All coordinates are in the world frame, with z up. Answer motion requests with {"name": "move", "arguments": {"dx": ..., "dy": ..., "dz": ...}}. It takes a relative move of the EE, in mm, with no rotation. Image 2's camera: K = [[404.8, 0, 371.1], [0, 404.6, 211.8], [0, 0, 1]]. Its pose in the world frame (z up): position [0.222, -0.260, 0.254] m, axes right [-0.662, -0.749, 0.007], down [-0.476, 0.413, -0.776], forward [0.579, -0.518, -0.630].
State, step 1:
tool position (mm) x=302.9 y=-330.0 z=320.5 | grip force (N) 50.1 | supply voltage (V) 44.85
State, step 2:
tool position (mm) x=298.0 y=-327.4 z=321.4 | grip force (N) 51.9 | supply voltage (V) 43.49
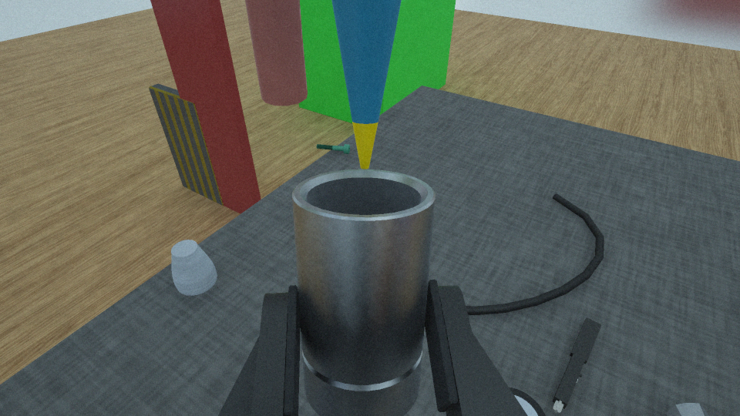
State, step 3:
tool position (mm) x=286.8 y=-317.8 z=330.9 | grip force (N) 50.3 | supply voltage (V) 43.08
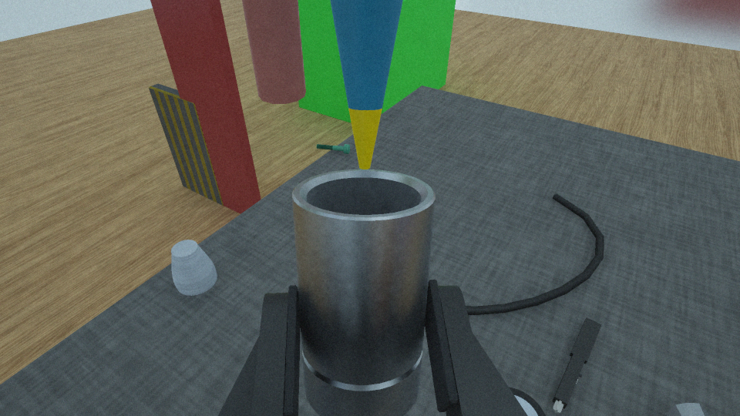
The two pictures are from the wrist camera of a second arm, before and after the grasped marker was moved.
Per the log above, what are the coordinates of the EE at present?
x=286.8 y=-317.8 z=330.9
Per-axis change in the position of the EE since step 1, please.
x=-16.1 y=12.2 z=10.4
